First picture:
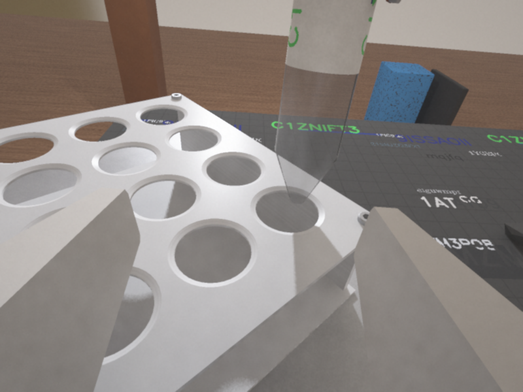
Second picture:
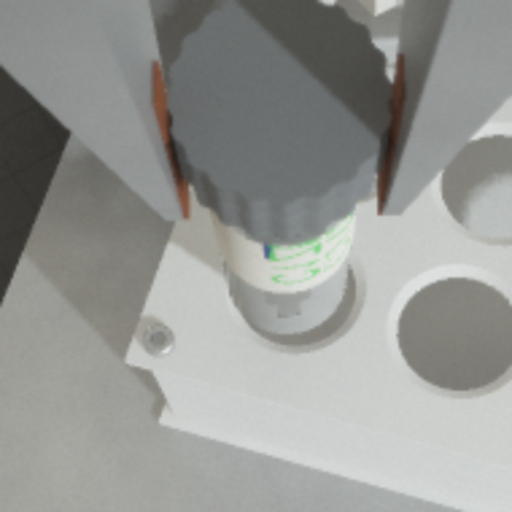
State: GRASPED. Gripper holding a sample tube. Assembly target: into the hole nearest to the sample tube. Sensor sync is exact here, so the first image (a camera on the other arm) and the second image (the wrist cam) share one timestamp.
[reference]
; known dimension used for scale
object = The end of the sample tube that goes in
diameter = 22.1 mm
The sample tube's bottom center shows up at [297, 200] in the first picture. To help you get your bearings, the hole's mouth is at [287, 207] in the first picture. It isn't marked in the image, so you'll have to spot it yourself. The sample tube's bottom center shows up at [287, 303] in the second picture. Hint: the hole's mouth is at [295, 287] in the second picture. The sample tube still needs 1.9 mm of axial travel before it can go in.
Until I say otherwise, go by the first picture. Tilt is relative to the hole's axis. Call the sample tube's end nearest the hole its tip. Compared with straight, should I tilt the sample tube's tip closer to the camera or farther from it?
Farther from the camera.
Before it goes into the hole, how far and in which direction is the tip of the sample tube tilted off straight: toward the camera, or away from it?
8° toward the camera
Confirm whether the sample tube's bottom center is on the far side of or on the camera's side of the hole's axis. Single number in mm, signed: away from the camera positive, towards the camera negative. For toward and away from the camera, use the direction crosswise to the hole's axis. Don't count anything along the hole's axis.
3
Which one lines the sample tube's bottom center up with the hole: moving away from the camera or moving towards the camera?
towards
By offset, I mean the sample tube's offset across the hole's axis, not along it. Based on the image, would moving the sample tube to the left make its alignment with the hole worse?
No
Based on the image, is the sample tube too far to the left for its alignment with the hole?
No
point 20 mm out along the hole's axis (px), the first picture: [295, 163]
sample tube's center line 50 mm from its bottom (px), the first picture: [323, 58]
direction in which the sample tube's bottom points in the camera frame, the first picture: [-0.10, 0.85, 0.51]
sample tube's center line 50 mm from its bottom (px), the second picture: [284, 220]
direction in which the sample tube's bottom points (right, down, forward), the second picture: [0.02, 0.20, 0.98]
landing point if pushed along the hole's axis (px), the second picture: [287, 307]
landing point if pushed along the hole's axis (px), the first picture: [296, 203]
